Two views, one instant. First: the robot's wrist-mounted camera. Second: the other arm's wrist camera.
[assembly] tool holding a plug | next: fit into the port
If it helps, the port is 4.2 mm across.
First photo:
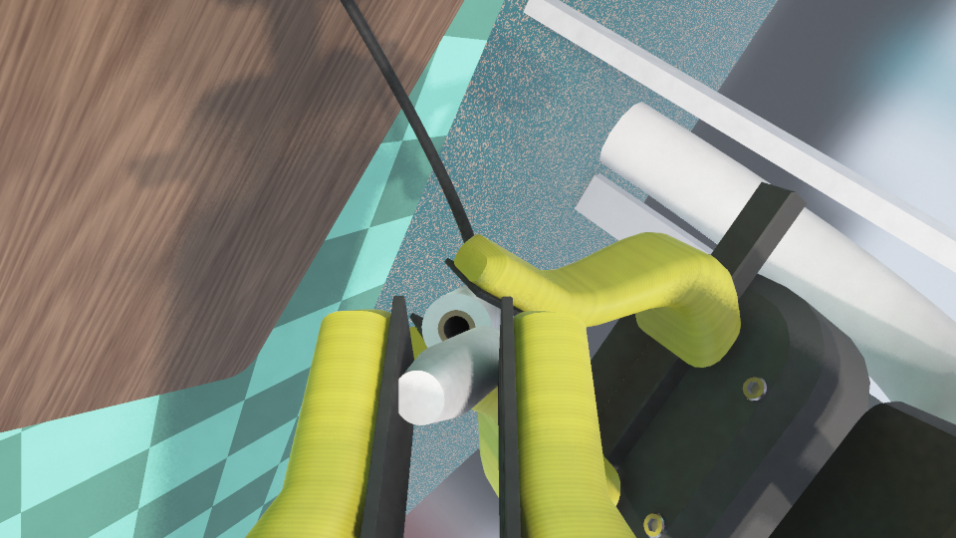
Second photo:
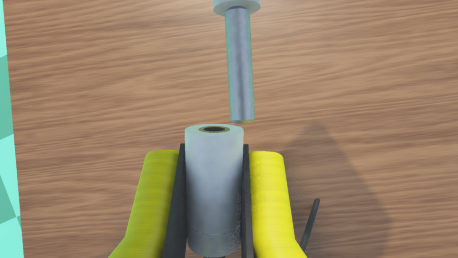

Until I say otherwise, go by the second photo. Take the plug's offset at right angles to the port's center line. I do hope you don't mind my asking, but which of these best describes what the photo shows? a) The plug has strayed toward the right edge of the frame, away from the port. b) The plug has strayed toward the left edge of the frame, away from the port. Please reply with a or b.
a
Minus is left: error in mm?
5.0 mm
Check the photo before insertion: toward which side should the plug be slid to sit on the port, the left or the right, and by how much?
The left, 5.0 mm
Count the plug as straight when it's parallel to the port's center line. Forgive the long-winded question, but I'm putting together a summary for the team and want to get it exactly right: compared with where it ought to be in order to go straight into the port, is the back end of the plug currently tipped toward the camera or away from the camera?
Away
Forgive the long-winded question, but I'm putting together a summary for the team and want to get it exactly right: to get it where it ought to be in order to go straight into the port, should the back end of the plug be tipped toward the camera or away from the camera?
Toward
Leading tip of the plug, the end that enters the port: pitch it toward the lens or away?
Away
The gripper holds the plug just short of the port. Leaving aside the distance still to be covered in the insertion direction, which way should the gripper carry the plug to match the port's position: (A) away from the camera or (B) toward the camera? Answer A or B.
A
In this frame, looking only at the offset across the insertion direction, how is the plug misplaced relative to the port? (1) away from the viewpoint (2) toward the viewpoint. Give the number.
2
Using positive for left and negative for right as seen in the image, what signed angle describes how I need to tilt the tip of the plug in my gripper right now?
4°
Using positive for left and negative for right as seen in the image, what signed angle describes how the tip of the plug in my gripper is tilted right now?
-4°
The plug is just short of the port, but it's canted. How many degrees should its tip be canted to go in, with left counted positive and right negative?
+4°
